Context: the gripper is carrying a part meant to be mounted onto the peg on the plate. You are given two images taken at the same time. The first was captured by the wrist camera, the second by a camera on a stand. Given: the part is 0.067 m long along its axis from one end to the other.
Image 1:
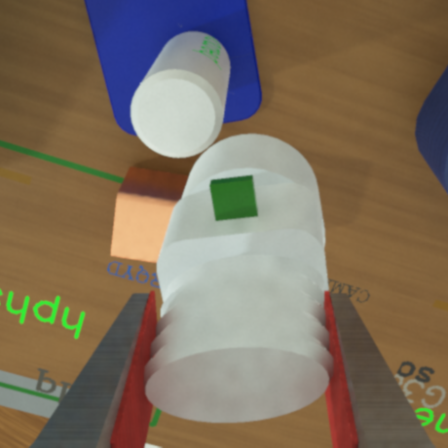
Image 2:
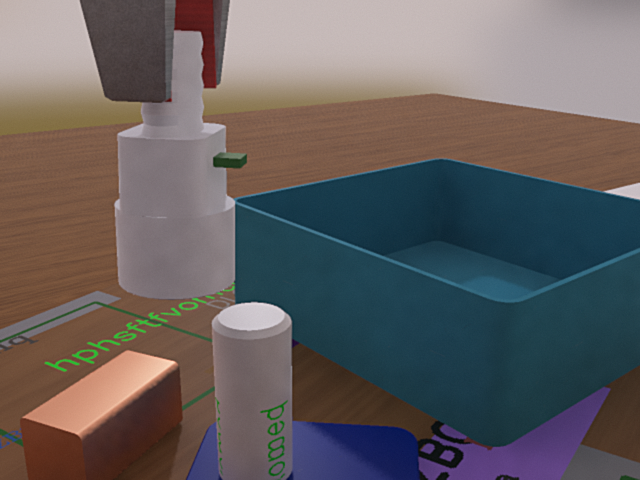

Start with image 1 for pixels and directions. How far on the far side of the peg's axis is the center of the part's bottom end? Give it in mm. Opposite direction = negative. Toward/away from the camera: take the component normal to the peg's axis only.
10.4

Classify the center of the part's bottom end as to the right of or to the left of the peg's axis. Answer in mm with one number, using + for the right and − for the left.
22.2
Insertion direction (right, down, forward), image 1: [0.02, -0.37, 0.93]
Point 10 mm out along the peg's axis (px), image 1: (171, 129)

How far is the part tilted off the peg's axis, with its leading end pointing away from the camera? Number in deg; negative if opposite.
1

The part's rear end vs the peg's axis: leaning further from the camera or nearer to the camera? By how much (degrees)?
1° nearer
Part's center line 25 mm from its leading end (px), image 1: (247, 245)

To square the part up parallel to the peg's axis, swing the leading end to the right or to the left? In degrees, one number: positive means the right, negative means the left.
-2

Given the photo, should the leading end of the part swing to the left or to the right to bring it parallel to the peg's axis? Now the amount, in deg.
2° left
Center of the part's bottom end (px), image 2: (177, 278)
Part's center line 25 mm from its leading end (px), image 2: (175, 191)
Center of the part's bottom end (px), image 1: (252, 196)
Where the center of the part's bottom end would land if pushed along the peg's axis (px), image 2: (181, 338)
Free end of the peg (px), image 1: (176, 116)
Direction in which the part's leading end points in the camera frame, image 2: [-0.03, 0.96, 0.29]
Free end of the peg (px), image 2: (251, 315)
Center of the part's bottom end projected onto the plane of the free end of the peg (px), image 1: (252, 166)
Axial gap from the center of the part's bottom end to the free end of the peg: 18.4 mm

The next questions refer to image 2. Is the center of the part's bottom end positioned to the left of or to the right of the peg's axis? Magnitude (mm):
20.9 mm left

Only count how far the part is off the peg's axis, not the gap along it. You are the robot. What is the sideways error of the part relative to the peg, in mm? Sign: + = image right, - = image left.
-20.9 mm
